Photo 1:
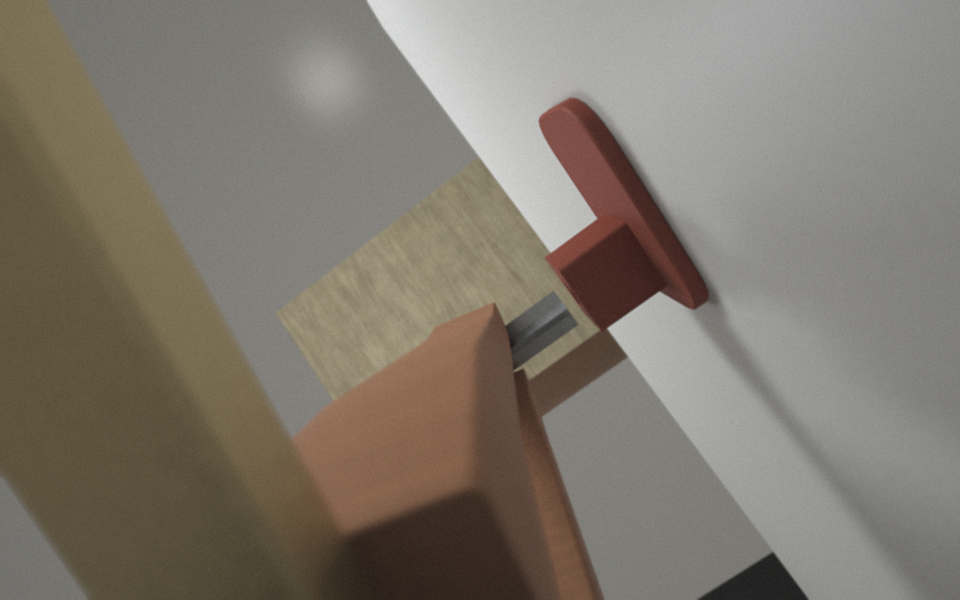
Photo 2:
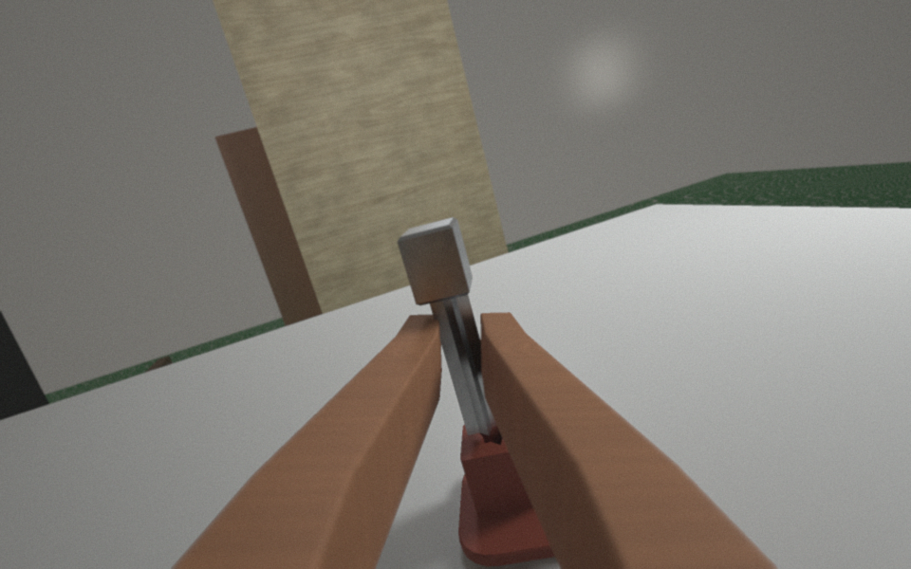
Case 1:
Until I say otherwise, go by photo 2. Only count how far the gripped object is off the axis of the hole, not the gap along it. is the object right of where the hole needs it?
no
